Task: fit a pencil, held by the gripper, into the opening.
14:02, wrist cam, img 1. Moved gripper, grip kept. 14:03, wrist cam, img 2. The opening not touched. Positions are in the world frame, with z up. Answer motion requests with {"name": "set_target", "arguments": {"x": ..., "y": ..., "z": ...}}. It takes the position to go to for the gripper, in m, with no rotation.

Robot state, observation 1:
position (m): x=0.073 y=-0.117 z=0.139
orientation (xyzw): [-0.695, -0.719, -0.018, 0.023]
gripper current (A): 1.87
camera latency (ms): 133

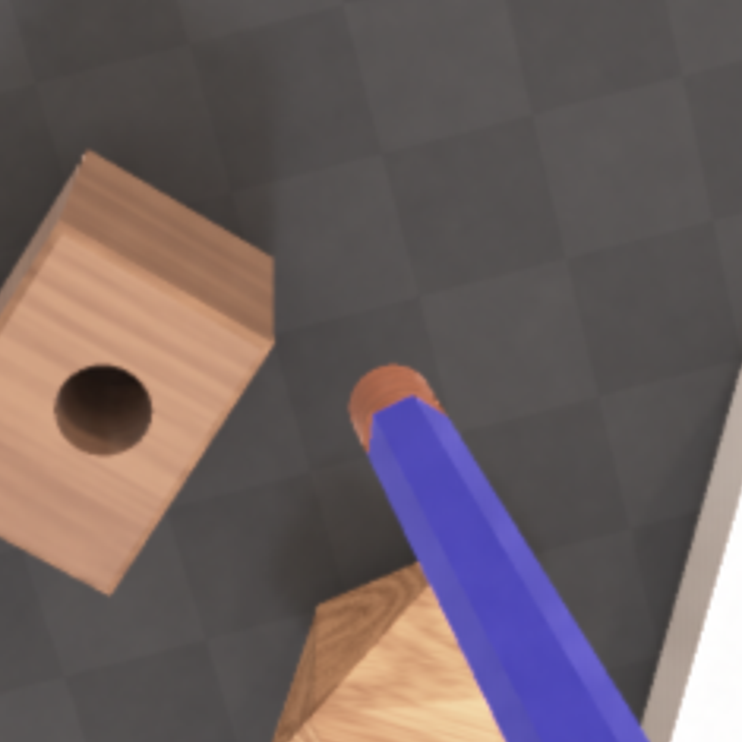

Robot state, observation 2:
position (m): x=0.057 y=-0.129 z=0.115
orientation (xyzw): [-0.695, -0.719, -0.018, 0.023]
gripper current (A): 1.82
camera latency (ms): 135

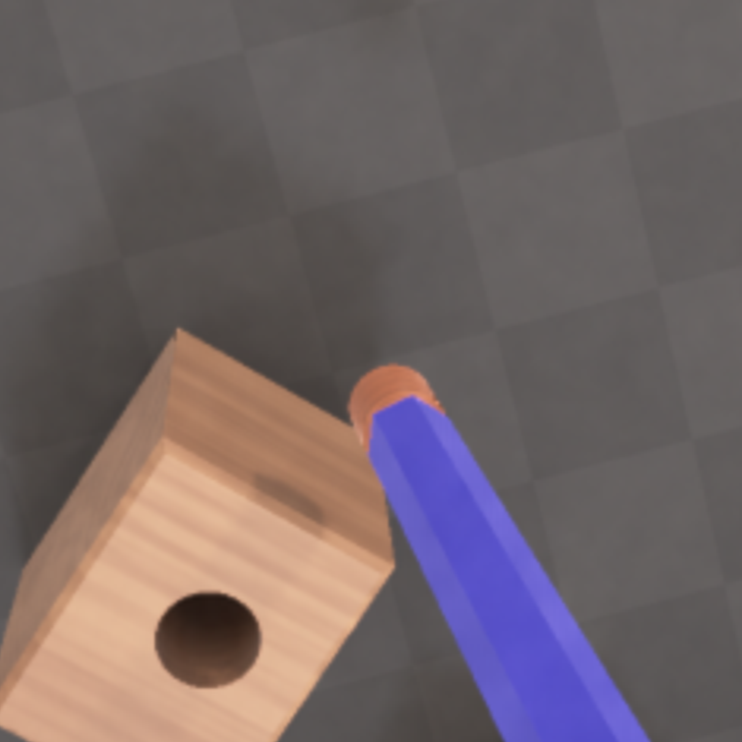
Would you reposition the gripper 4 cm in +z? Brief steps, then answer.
Now at x=0.057 y=-0.129 z=0.115
Move by x=0.000 y=0.000 z=0.040
x: 0.057 + 0.000 = 0.057
y: -0.129 + 0.000 = -0.129
z: 0.115 + 0.040 = 0.155
Final answer: {"name": "set_target", "arguments": {"x": 0.057, "y": -0.129, "z": 0.155}}
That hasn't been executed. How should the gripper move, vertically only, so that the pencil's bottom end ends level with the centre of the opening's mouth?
{"name": "set_target", "arguments": {"x": 0.057, "y": -0.129, "z": 0.112}}
